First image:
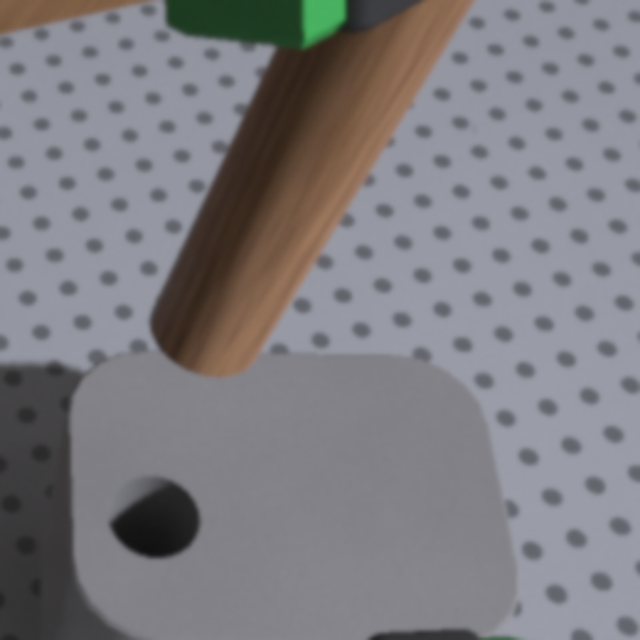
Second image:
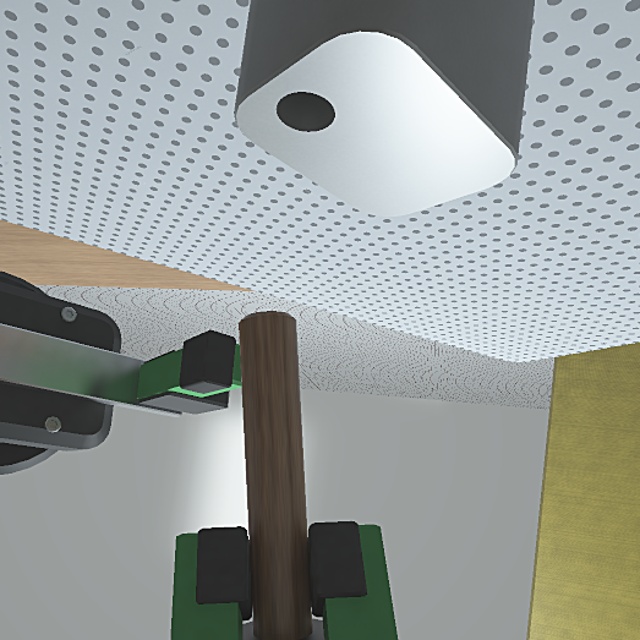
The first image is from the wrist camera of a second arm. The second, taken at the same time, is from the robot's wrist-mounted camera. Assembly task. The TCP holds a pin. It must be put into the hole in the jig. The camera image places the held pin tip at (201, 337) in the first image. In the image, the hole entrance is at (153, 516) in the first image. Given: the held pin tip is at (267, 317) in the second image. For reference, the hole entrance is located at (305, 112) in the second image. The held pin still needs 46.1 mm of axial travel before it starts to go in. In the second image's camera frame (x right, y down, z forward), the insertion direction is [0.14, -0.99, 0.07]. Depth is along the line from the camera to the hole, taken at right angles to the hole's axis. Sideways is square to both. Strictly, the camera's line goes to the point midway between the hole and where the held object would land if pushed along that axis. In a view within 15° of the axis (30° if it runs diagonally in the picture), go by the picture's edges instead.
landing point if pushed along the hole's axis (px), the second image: (296, 109)
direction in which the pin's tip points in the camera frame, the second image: [-0.05, -1.00, 0.05]

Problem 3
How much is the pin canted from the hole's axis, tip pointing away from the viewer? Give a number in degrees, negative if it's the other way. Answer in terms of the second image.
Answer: -1

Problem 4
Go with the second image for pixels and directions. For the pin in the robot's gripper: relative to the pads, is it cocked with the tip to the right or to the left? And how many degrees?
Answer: 0 deg
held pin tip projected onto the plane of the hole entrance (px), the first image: (139, 521)
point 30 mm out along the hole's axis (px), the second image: (287, 246)

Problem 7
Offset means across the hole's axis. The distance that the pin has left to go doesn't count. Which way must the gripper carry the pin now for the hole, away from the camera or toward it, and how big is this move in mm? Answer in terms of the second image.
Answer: Away from the camera, 0.7 mm.

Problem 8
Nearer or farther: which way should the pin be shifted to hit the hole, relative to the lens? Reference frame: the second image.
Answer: Farther

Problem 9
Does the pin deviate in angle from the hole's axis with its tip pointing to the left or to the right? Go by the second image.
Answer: left

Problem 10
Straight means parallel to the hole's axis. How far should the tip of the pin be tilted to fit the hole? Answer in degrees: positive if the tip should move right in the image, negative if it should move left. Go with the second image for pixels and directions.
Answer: +11°
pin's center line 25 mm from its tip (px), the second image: (273, 437)
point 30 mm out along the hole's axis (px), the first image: (192, 408)
